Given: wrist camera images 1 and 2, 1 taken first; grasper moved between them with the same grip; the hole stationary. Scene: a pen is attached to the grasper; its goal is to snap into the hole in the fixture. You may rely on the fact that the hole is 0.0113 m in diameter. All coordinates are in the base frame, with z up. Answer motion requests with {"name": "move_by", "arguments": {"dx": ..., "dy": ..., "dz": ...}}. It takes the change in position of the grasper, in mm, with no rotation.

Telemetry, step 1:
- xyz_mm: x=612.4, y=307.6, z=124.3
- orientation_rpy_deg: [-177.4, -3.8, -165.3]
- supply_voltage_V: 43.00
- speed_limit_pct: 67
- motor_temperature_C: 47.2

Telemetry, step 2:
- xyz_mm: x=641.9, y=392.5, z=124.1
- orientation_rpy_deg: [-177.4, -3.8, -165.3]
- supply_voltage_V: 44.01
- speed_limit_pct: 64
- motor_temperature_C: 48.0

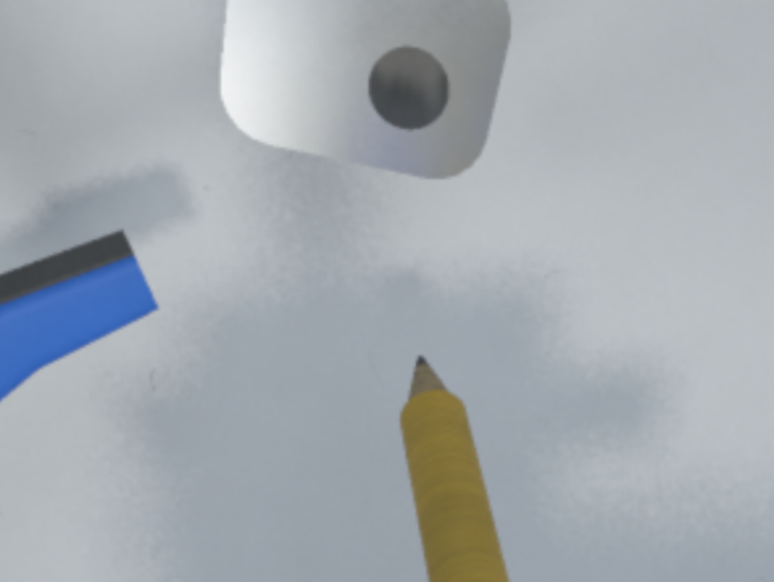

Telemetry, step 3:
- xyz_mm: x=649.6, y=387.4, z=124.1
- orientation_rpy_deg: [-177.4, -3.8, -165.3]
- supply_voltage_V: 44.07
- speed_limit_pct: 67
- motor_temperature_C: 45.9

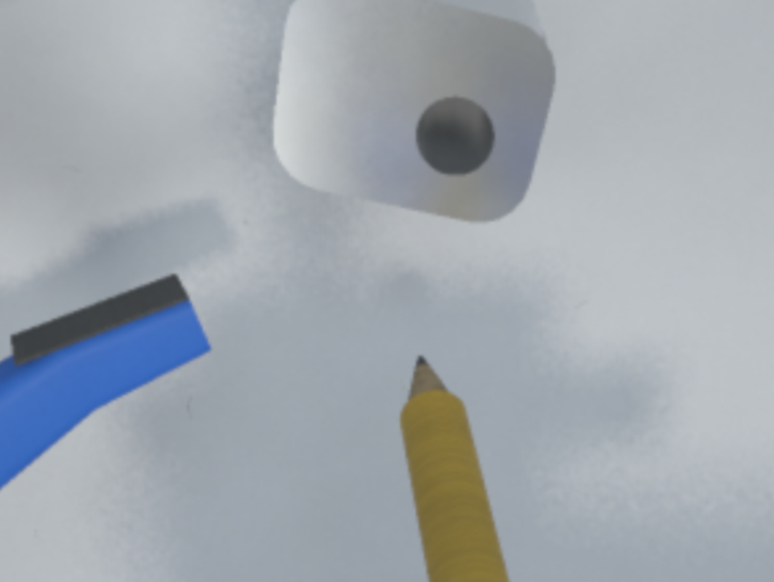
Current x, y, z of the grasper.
x=649.6, y=387.4, z=124.1

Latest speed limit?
67%

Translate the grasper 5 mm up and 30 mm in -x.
{"name": "move_by", "arguments": {"dx": -30.0, "dy": 0.0, "dz": 5.0}}

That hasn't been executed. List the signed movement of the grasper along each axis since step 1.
x=37.2, y=79.8, z=-0.2
